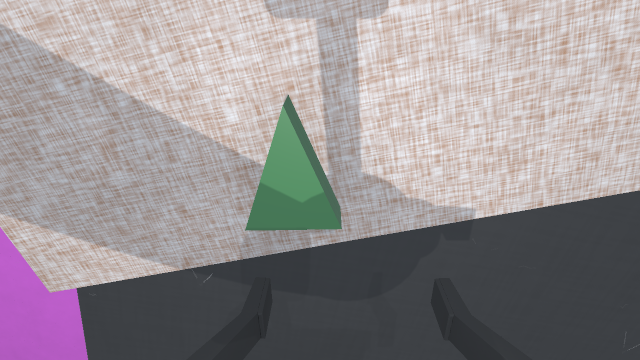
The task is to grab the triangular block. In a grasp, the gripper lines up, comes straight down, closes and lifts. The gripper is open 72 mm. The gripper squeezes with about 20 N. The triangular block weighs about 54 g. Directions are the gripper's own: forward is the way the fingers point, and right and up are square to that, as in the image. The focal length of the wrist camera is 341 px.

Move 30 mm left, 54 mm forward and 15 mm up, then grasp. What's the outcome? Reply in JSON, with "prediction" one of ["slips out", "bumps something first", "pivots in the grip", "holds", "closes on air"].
{"prediction": "closes on air"}

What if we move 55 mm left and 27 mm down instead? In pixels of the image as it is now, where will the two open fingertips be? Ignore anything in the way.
[164, 331] and [311, 332]

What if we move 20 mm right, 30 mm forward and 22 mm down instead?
[318, 280] and [449, 281]
